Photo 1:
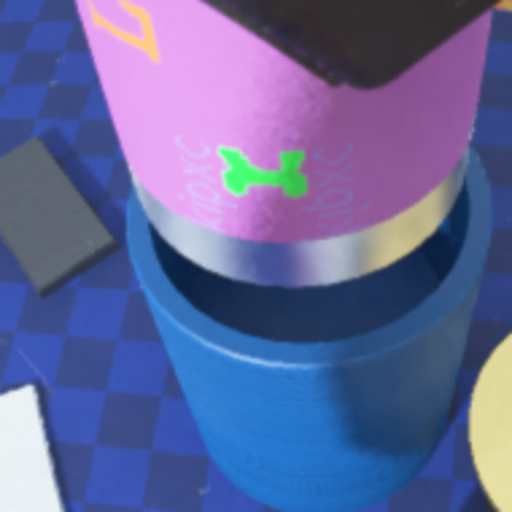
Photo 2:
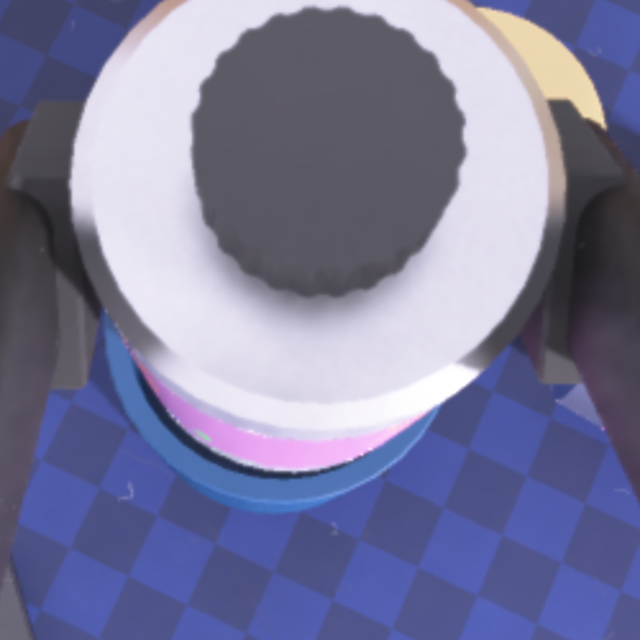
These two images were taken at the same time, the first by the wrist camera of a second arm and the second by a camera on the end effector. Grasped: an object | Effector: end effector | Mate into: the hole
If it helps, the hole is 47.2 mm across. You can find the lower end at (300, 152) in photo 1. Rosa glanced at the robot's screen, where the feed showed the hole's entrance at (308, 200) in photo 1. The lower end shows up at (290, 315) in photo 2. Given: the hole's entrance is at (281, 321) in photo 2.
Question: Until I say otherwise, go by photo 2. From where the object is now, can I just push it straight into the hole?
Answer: Yes. It's lined up and straight, so push it straight in.
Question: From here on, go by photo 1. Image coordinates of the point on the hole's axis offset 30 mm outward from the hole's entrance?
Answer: (299, 55)
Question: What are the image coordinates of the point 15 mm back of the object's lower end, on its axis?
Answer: (294, 76)
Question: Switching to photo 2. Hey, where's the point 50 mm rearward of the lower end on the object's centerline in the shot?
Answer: (306, 241)
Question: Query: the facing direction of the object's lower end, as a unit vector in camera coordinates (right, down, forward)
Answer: [-0.03, 0.24, 0.97]
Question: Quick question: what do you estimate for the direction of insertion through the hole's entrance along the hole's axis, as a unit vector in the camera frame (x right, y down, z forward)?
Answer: [-0.03, 0.24, 0.97]
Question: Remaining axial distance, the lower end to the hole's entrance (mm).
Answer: 12.6 mm
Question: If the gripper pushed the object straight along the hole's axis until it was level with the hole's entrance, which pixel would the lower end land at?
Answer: (287, 328)
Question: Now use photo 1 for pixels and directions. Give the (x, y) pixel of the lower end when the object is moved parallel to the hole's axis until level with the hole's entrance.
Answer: (303, 206)
